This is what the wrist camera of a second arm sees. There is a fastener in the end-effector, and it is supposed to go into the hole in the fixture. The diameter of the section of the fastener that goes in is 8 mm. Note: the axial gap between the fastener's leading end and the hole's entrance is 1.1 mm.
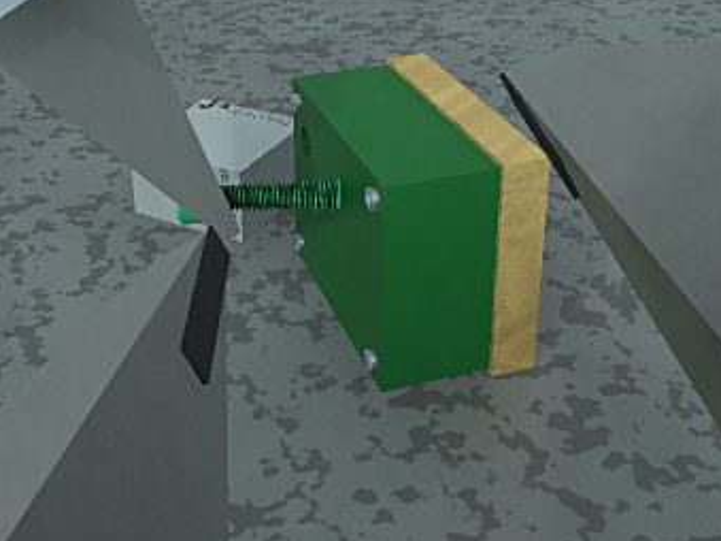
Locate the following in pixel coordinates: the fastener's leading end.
(339,195)
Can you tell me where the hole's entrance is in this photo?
(305,141)
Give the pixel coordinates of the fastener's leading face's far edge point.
(338,195)
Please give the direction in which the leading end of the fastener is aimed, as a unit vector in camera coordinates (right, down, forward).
[1.00, -0.02, 0.05]
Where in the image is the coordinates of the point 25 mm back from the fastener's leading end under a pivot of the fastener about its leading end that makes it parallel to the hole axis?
(240,211)
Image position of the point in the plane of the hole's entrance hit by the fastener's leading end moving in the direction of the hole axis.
(343,194)
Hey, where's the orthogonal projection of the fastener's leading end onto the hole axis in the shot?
(301,141)
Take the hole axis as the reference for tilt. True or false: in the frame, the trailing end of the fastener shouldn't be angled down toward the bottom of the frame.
False
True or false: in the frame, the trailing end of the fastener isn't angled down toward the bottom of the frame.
True
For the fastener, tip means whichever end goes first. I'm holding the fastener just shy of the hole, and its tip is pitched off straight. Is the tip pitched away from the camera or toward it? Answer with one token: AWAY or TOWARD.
TOWARD
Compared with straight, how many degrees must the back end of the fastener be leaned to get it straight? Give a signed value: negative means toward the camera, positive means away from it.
-12.2°
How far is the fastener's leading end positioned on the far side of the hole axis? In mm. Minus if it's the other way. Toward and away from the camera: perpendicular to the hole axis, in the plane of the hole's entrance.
-27.2
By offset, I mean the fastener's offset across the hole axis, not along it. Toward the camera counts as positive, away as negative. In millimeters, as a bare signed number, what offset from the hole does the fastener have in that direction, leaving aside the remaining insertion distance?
27.2
